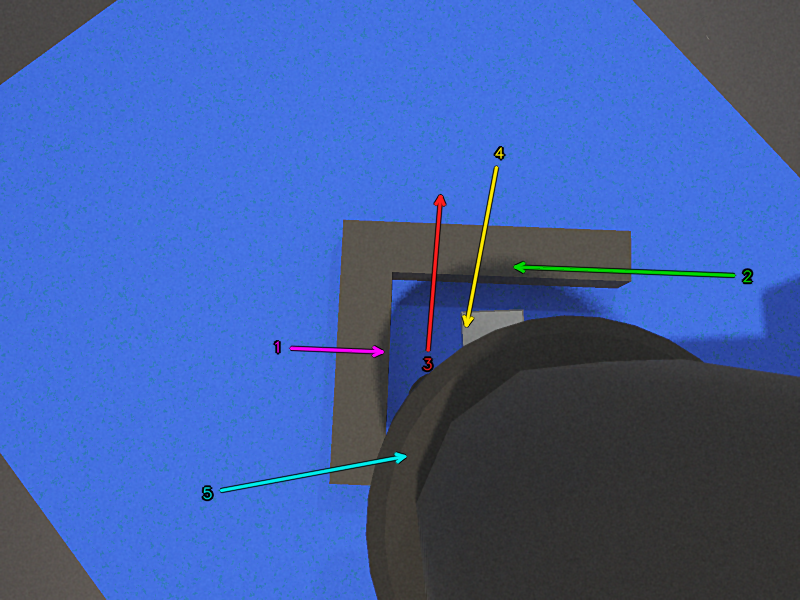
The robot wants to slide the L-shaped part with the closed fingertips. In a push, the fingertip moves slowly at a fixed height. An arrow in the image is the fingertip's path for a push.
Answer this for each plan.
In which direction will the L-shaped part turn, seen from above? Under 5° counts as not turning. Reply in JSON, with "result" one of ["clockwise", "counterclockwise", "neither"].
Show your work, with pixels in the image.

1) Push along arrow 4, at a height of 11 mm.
Center of mass: (434, 304)
Path: (496, 167) to (466, 325)
Looking along the push, its line passes 14 mm left of the center of mass.
Pushing on the left turns it clockwise.
Answer: {"result": "clockwise"}
